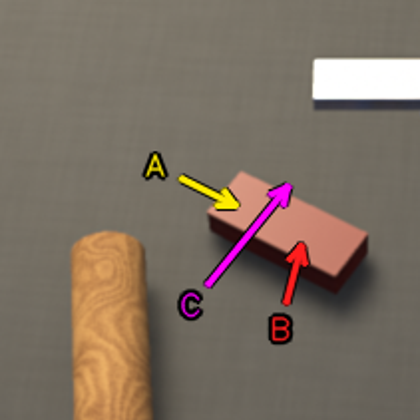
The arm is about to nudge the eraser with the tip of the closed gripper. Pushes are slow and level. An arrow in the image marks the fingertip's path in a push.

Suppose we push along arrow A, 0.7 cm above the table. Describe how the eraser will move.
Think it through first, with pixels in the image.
The push goes from (181, 178) to (235, 205).
In the image, it goes mostly right.
The center of mass is at (288, 232).
The push's line passes through the center of mass.
Pushing right, through the center of mass, slides it with almost no turn.
Answer: It slides along with almost no turn.
